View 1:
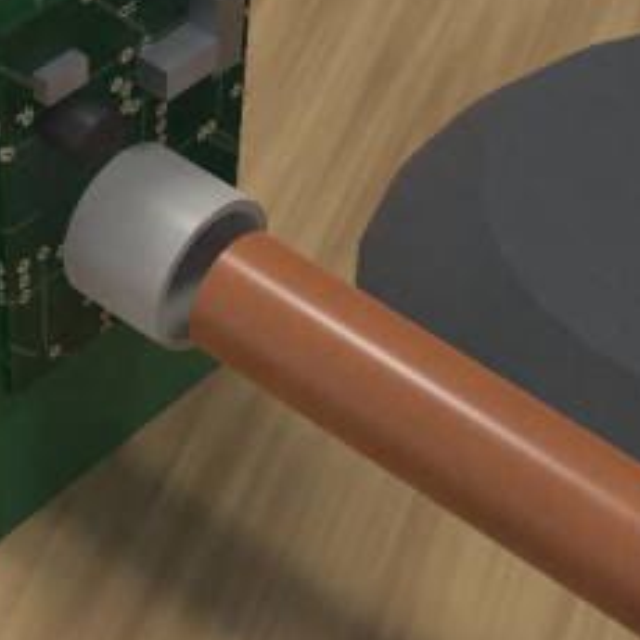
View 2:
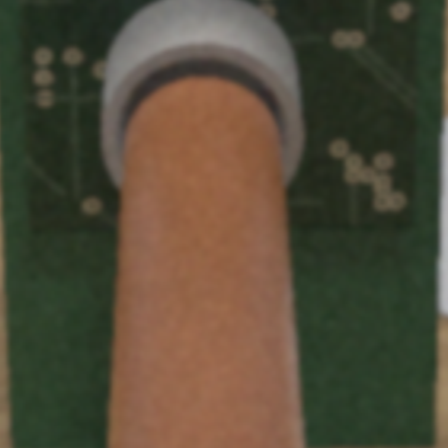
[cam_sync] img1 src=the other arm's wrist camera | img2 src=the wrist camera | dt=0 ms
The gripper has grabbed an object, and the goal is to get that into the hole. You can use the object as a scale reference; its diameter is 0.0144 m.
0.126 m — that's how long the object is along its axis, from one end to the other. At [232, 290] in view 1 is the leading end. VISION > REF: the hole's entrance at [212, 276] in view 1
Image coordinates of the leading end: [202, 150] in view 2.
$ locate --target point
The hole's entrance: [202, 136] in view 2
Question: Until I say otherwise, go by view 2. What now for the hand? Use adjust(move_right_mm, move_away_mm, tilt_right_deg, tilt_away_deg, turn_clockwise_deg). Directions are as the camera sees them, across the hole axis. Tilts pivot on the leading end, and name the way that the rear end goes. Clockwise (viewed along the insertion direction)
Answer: adjust(0.0, -0.2, 0, 0, 0)
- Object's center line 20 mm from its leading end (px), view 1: [378, 383]
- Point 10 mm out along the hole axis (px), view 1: [283, 321]
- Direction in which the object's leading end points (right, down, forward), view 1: [-0.77, -0.53, 0.36]
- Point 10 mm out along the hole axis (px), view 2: [203, 180]
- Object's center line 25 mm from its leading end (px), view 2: [204, 269]
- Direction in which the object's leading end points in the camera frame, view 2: [-0.01, -0.41, 0.91]
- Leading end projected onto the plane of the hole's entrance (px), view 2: [202, 138]
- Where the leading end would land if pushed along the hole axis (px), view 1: [212, 277]
